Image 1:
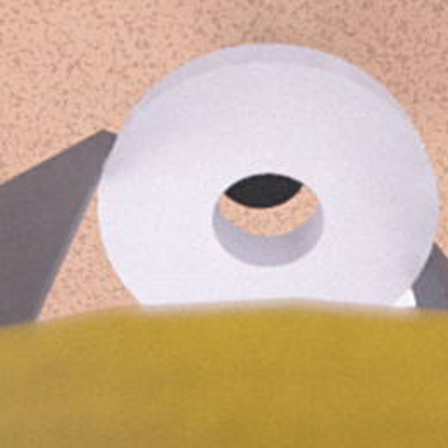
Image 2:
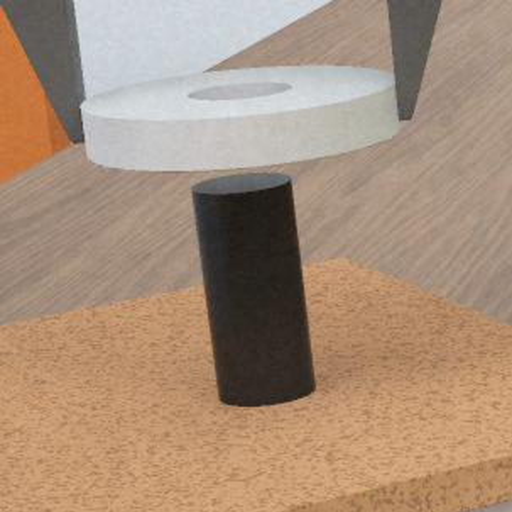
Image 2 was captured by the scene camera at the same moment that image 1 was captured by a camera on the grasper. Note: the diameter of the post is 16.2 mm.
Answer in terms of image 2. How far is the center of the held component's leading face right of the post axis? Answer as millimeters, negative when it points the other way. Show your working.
Leading end at [245, 141], post at [241, 183]
Gap along the axis ≈ 6.7 mm
Pushed straight on, it lands at [250, 182]
Its miss has a component of 9.5 px right
Scale that way ≈ 6.23 px/mm
Offset = 9.5 / 6.23 = 1.5 mm
Answer: 1.5
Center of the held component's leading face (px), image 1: [268, 192]
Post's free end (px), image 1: [259, 168]
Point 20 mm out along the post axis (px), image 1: [256, 240]
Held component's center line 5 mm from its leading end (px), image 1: [268, 209]
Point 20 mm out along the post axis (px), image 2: [225, 60]
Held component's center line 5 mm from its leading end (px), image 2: [242, 110]
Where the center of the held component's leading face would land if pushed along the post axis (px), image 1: [268, 171]
